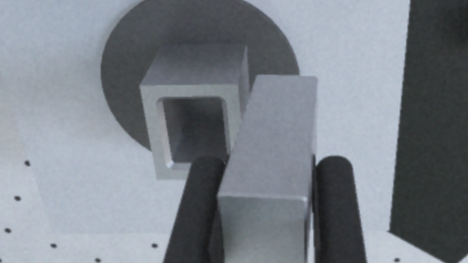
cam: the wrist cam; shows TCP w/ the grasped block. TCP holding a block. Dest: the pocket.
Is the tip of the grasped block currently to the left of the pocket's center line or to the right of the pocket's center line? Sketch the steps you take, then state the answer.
Tip at (287, 110), pocket at (195, 134)
Gap along the axis ≈ 7.3 mm
Pushed straight in, it lands at (287, 101)
Its miss has a component of 85.2 px right
Scale that way ≈ 2.64 px/mm
Offset = 85.2 / 2.64 = 32.3 mm
Answer: right

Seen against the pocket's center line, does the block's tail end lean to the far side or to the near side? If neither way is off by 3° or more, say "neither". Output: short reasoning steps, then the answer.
If it were straight, the block would be seen about 31° from end-on
It's seen about 30° from end-on
Its tail end leans 31 - 30 = 1° to the near side, so its tip points to the far side
Answer: neither

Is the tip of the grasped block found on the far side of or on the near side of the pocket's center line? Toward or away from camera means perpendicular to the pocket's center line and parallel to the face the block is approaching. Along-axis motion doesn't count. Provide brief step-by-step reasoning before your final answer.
Tip at (287, 110), pocket at (195, 134)
Gap along the axis ≈ 7.3 mm
Pushed straight in, it lands at (287, 101)
Its miss has a component of 48.8 px to the near side
Scale that way ≈ 2.23 px/mm
Offset = 48.8 / 2.23 = 21.9 mm
Answer: near side

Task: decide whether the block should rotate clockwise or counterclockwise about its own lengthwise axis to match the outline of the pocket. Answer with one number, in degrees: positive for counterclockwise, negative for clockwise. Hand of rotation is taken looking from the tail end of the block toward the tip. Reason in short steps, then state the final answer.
Across its tip, its midline runs from (259, 109) to (315, 111)
Matched to the pocket, that would run from (259, 110) to (315, 111)
So it's rolled about 1° clockwise
Answer: 1

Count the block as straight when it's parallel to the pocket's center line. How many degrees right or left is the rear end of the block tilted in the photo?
4° left.

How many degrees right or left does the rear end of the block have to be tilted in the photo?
4° right.
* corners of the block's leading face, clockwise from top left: (257, 75), (316, 77), (315, 144), (260, 142)
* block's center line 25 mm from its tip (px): (280, 149)
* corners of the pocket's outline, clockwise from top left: (160, 101), (221, 100), (227, 165), (171, 166)
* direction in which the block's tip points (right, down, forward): [0.08, -0.48, 0.88]
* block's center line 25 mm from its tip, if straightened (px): (286, 150)
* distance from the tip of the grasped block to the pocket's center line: 39.0 mm
